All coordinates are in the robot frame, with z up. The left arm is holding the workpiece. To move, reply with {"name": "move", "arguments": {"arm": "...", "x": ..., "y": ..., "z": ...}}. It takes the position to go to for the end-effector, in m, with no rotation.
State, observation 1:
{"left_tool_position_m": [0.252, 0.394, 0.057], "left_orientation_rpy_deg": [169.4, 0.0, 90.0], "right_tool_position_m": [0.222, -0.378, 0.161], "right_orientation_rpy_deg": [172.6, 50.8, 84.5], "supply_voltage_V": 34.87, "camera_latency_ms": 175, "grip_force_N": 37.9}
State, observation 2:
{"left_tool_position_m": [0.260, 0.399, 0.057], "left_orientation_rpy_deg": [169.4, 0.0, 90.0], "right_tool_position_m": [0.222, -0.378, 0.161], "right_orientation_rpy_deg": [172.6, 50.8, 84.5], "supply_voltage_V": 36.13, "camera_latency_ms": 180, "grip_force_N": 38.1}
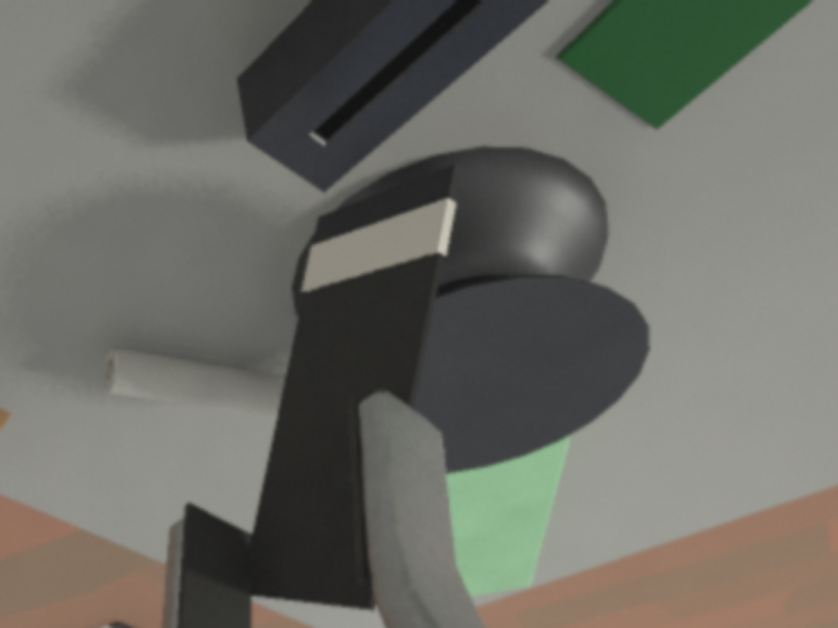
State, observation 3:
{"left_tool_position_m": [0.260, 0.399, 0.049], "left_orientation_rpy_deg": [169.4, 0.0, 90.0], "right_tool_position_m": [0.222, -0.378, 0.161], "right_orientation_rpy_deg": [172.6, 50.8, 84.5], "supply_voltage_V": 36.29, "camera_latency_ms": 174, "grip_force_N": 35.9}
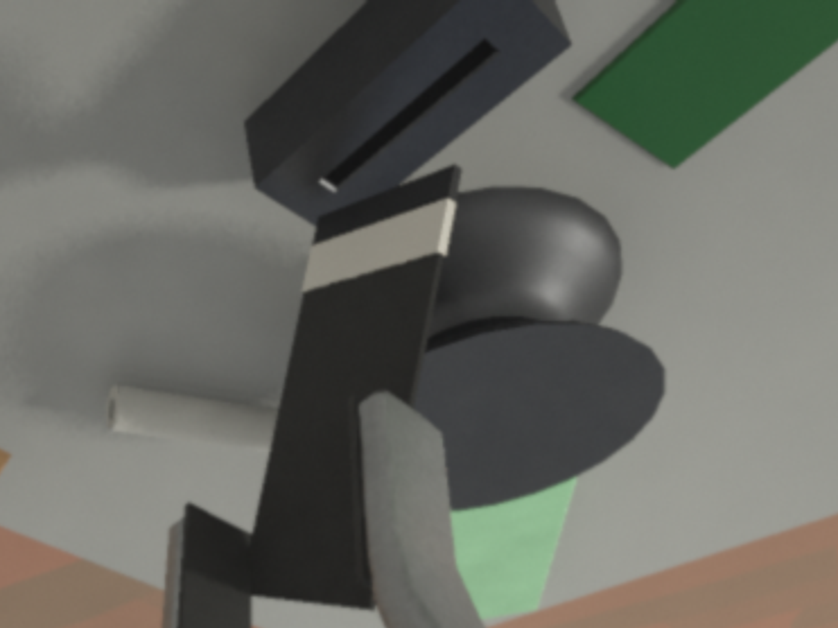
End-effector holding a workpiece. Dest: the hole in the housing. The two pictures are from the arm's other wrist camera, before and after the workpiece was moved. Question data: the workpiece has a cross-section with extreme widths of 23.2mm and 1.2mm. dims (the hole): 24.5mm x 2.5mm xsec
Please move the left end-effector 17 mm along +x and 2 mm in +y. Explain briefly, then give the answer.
Now at [0.260, 0.399, 0.049]
Move by [0.017, 0.002, 0.000]
x: 0.260 + 0.017 = 0.277
y: 0.399 + 0.002 = 0.401
z: 0.049 + 0.000 = 0.049
=> {"name": "move", "arguments": {"arm": "left", "x": 0.277, "y": 0.401, "z": 0.049}}
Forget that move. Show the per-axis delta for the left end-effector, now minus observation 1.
[0.008, 0.005, -0.008]
